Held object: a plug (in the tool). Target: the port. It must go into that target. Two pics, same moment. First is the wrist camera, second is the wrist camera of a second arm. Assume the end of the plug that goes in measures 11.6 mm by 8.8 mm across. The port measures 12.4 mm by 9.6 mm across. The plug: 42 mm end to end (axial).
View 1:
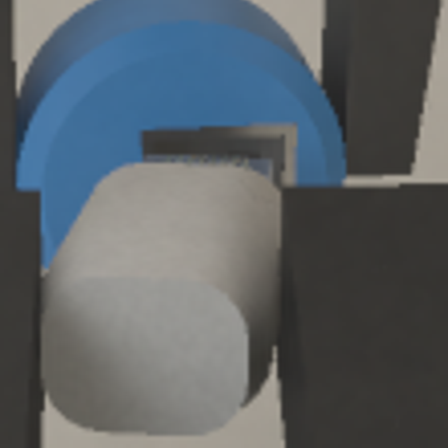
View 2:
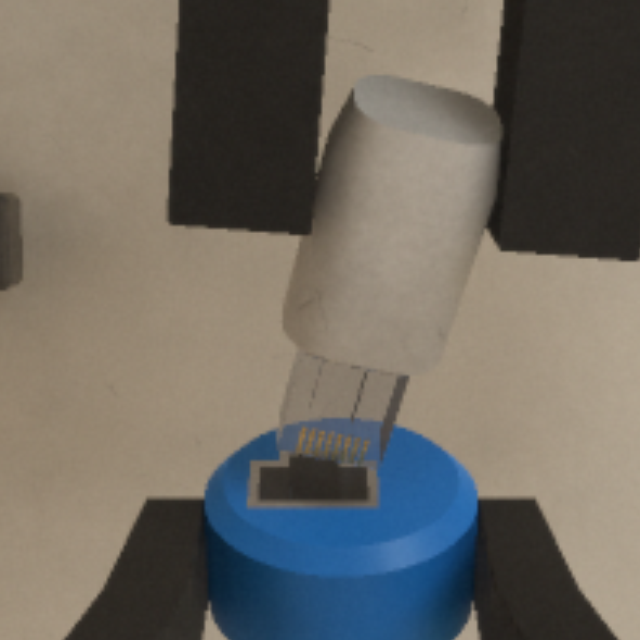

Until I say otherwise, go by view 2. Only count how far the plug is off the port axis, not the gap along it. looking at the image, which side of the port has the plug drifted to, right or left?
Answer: right

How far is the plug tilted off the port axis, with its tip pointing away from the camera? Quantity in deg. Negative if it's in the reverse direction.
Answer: +6

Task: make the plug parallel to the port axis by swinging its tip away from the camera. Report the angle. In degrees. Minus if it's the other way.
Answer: -6

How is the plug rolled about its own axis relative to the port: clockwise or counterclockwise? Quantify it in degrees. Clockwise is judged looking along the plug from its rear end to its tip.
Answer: 0 degrees

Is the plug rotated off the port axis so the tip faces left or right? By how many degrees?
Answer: 14 degrees left
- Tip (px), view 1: [209, 191]
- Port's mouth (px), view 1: [219, 174]
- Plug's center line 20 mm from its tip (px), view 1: [182, 259]
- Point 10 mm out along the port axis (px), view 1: [234, 216]
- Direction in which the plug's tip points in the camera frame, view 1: [0.11, -0.12, 0.99]
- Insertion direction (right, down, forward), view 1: [-0.13, -0.23, 0.97]
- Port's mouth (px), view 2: [313, 484]
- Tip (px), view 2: [328, 443]
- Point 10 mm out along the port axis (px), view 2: [312, 407]
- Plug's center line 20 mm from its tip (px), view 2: [372, 296]
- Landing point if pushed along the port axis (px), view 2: [328, 488]
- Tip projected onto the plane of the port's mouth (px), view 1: [200, 167]

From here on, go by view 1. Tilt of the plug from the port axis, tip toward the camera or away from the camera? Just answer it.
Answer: Away

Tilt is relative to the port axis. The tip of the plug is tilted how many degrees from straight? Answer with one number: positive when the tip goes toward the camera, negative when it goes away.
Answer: -10°
